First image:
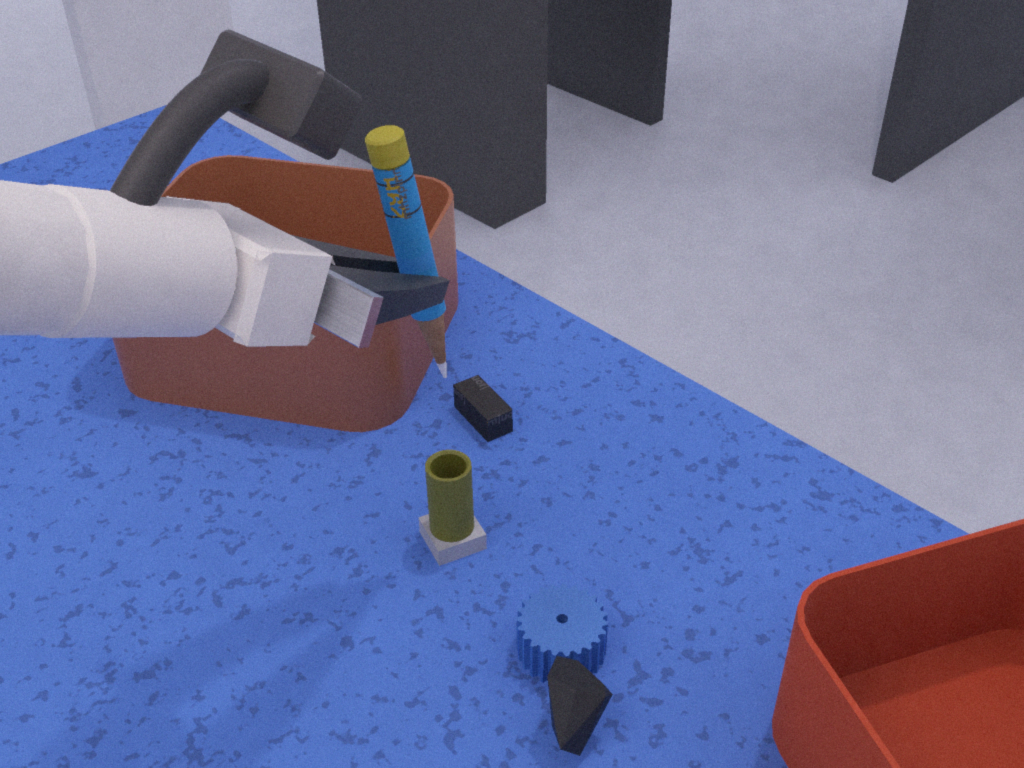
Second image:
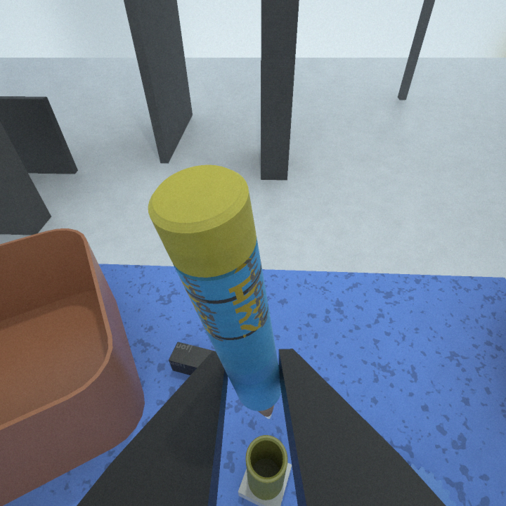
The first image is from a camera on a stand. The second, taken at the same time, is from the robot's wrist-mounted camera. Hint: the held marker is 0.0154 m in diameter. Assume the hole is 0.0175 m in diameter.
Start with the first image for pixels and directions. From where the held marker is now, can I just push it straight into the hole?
Not yet. Swing the held marker's top 8.5 degrees right, pivoting on its leading end. Shift the held marker 1.1 mm left and 0.7 mm toward the camera. Then guide it straight in.
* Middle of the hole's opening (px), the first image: (448, 464)
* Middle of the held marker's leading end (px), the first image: (445, 377)
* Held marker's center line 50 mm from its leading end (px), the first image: (422, 285)
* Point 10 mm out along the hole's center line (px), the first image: (447, 449)
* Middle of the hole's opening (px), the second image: (266, 457)
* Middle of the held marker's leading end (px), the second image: (268, 416)
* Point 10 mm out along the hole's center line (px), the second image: (266, 451)
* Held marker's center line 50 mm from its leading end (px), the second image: (254, 372)
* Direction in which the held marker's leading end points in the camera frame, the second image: [0.13, 0.65, 0.75]
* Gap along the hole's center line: 52.9 mm
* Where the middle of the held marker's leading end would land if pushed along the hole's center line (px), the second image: (266, 454)
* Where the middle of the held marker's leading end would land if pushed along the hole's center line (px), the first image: (450, 463)

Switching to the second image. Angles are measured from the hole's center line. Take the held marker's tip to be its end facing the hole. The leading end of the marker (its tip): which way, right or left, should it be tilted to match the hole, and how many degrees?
Left, 6.4°

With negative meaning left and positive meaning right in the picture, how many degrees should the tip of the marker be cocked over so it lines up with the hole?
-6.4°
